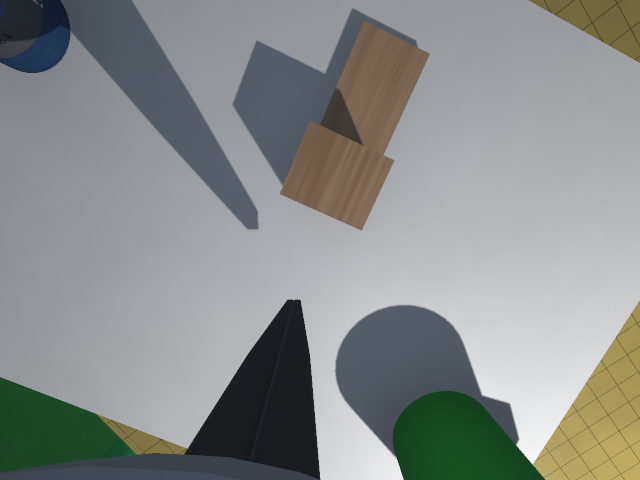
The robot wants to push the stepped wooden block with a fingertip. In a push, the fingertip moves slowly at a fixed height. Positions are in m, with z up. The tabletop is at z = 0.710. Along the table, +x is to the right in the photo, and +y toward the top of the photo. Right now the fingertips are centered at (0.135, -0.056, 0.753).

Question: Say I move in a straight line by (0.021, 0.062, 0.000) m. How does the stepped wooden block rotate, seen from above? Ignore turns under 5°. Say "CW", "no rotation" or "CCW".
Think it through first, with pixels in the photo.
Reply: The push goes from (294, 308) to (333, 195).
In the photo, it goes mostly up.
The center of mass is at (344, 157). Projected to the push's height, it's at (350, 146).
The push's line passes through the center of mass.
Pushing up, through the center of mass, slides it with almost no turn.
Answer: no rotation

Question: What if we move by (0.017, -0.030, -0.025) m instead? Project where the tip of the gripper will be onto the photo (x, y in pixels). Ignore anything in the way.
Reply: (323, 335)

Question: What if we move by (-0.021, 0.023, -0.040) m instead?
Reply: (270, 253)

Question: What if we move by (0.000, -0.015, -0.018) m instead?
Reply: (297, 320)

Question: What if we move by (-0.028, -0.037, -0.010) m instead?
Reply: (251, 360)

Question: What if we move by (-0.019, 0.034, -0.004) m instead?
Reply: (259, 247)

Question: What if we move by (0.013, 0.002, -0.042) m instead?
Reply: (317, 282)
